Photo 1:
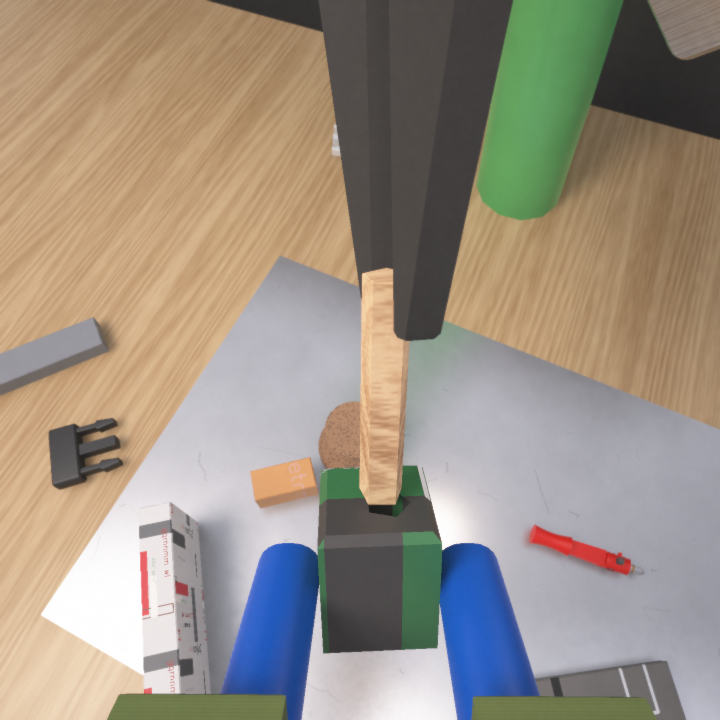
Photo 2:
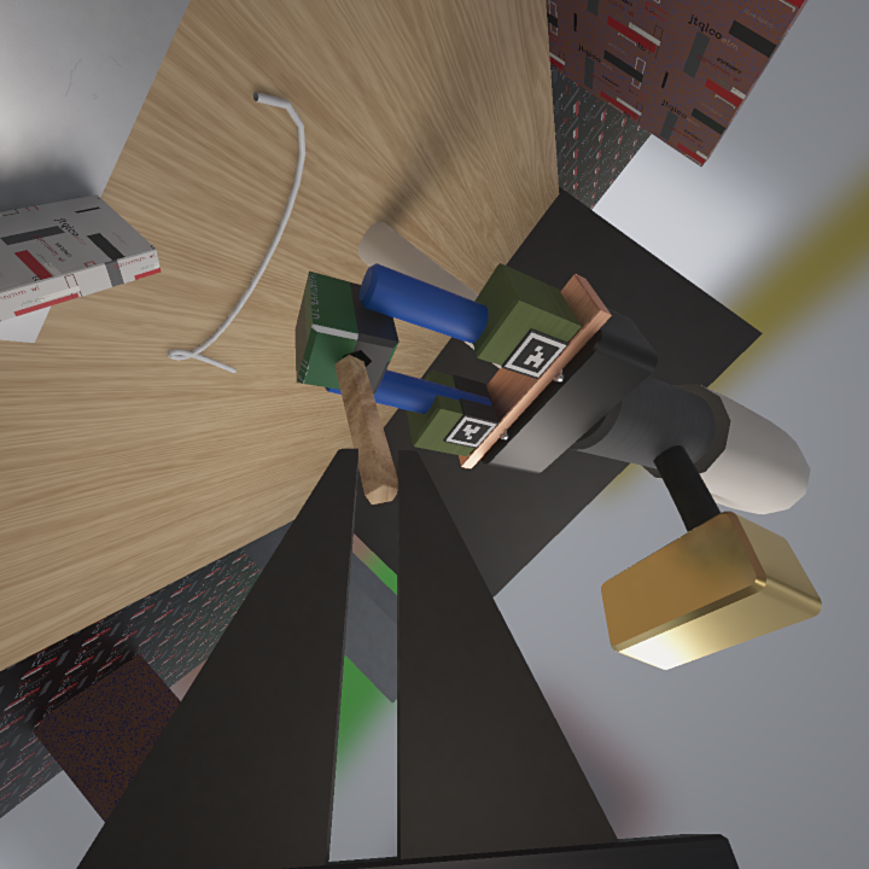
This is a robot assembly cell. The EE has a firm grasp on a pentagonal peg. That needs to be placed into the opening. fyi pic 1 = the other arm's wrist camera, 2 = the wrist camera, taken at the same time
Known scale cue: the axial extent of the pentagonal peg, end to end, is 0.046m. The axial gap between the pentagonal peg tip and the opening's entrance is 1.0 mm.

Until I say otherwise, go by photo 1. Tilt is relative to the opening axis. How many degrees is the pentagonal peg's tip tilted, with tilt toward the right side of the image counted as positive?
-2°

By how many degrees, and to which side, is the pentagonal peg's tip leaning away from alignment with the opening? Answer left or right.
2 degrees, left
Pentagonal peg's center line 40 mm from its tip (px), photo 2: (377, 476)

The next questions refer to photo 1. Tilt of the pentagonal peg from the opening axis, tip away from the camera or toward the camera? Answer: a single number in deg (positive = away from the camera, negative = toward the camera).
4

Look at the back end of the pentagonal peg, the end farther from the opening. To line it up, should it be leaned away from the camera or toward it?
Away
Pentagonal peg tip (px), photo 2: (349, 366)
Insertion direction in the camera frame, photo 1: [0.02, 0.93, 0.37]

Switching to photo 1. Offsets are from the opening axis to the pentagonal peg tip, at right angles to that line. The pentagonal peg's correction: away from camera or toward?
Toward the camera.

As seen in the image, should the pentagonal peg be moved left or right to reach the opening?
Right

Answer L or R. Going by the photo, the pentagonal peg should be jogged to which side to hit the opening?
R
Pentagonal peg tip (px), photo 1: (380, 493)
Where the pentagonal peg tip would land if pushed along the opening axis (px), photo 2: (348, 363)
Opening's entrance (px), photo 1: (387, 503)
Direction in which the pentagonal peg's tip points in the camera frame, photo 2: [-0.28, -0.77, 0.57]

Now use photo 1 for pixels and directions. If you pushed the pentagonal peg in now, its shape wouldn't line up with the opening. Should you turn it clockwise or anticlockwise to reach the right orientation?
Turn it clockwise.
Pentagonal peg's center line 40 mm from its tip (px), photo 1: (387, 306)
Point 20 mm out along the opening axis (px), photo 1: (387, 413)
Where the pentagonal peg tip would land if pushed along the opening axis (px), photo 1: (380, 497)
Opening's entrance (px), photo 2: (356, 361)
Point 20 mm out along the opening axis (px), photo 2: (363, 411)
